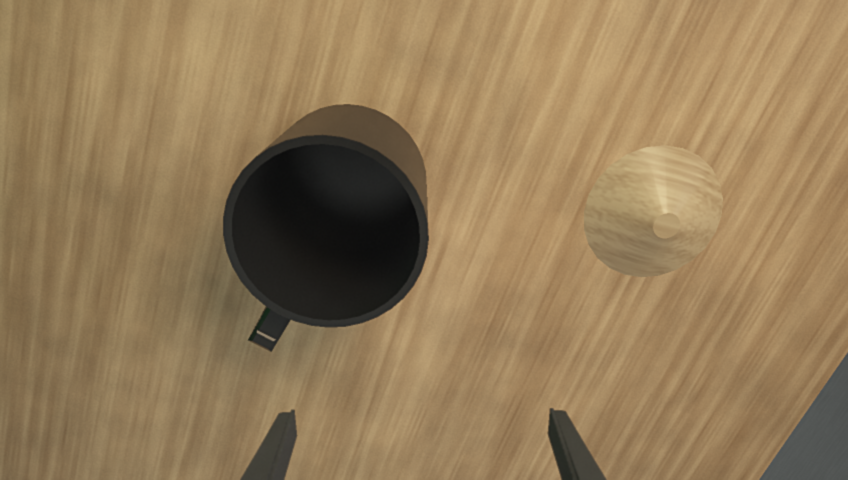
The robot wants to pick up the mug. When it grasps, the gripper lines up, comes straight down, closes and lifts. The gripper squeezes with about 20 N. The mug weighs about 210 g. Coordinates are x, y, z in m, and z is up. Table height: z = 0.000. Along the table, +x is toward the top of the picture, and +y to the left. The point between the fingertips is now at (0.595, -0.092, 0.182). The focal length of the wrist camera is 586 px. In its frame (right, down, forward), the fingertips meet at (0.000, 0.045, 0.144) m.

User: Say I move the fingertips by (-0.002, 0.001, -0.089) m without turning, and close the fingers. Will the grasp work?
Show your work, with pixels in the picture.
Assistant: Open fingertips: (339, 278) and (499, 277)
Their height above the table: 0.093 m
Way in: clear.
Between the pads: nothing. They close 0.011 m short of it.
Answer: No
